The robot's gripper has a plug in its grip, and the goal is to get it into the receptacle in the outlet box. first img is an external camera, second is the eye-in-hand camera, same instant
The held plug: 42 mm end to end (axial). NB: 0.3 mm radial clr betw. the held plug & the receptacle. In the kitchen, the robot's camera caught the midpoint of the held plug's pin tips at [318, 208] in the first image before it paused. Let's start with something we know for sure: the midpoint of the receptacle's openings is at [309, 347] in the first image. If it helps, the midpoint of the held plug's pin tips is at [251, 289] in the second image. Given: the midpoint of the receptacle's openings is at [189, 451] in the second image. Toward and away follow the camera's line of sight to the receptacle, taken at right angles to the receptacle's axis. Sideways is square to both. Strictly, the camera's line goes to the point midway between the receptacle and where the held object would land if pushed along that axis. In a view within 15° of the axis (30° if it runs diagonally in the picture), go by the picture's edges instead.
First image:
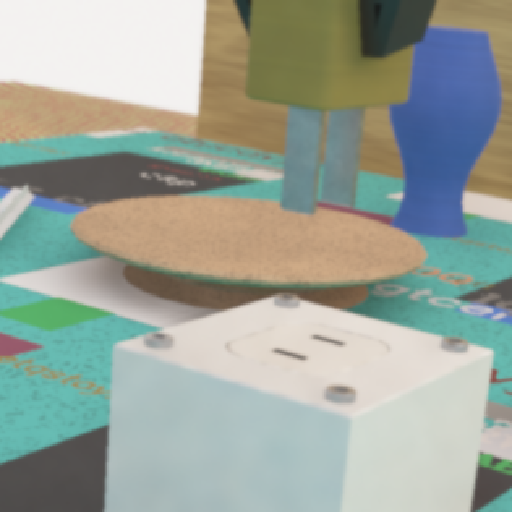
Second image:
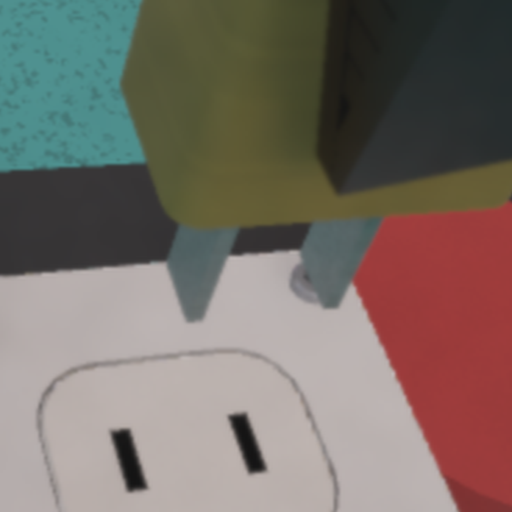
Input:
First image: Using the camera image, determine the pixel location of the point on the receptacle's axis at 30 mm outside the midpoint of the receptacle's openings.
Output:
[326, 180]
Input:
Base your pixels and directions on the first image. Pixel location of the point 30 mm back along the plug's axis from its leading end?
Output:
[335, 29]
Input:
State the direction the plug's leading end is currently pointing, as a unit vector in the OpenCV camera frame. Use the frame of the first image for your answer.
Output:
[-0.09, 0.94, 0.32]
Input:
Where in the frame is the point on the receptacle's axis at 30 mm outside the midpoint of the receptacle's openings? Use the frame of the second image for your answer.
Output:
[271, 261]
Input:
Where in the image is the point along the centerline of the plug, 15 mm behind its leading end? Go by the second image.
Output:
[300, 171]
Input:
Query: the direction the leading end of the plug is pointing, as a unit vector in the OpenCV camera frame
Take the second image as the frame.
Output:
[-0.21, 0.68, 0.70]
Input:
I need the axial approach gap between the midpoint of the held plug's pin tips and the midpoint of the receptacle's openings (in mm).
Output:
25 mm
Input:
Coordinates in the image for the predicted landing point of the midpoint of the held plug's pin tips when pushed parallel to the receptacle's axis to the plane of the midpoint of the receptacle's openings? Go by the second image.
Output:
[186, 441]
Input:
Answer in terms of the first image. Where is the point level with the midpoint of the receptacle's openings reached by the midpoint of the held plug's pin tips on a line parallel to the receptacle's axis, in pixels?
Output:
[304, 345]
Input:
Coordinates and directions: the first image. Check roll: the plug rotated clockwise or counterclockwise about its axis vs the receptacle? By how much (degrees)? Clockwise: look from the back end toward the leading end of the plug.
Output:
Clockwise, 1 degree
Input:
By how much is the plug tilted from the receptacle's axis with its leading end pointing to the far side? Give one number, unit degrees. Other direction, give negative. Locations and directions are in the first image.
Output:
0
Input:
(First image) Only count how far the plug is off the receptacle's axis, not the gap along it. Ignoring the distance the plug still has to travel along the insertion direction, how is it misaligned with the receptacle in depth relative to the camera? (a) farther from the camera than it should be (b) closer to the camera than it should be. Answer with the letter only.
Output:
a
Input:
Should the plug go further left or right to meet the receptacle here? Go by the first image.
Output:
right
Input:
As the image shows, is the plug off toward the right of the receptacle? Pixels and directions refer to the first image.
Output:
No
